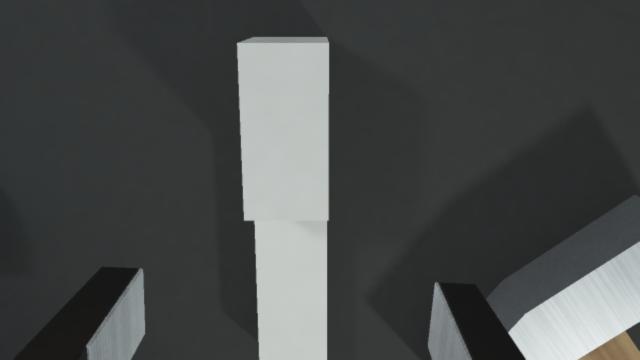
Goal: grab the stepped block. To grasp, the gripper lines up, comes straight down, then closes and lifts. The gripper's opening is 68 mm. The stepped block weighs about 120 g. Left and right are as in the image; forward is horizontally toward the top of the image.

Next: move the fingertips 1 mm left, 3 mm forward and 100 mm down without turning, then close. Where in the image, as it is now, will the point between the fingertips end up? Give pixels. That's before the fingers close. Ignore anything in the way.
(298, 180)

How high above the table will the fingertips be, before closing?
19 mm

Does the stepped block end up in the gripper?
Yes.
